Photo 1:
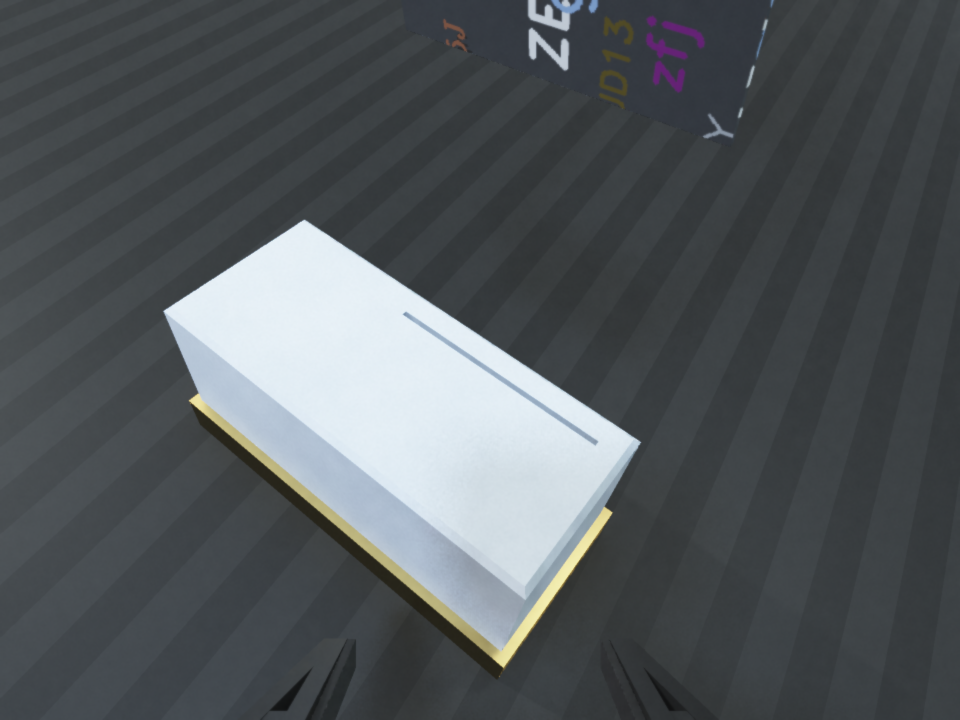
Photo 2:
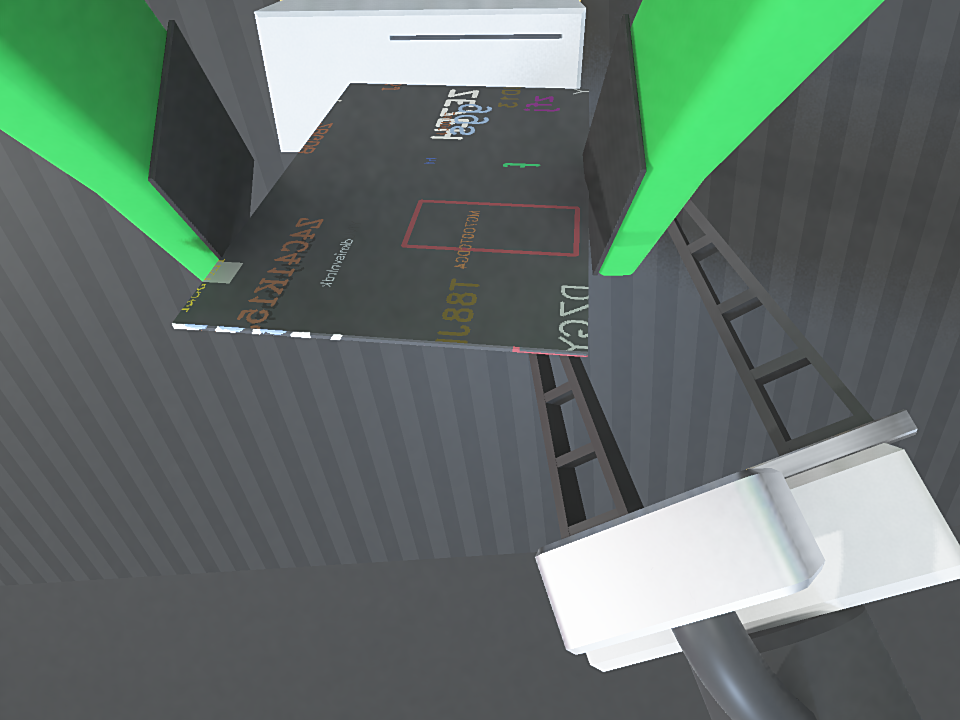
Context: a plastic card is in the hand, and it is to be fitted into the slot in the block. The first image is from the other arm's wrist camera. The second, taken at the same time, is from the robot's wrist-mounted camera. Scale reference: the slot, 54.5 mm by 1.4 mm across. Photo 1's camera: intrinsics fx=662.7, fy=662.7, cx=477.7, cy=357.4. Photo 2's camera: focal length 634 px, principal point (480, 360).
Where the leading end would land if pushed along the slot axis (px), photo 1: (494, 374)
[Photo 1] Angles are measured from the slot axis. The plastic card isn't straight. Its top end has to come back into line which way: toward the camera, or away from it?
away
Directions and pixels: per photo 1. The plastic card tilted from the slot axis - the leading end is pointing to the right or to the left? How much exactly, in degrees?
Right, 9 degrees
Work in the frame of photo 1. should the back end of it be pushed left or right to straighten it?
right
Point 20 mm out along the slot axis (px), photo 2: (473, 48)
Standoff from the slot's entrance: 70.6 mm
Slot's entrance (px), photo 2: (475, 37)
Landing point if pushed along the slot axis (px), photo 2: (475, 37)
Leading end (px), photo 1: (550, 81)
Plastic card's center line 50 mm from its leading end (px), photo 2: (425, 198)
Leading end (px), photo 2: (467, 87)
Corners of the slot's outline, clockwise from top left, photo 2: (392, 35), (559, 33), (559, 38), (392, 40)
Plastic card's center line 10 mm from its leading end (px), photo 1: (551, 10)
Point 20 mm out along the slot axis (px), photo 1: (506, 316)
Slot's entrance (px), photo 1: (495, 374)
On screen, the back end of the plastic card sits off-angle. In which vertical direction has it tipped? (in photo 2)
Down
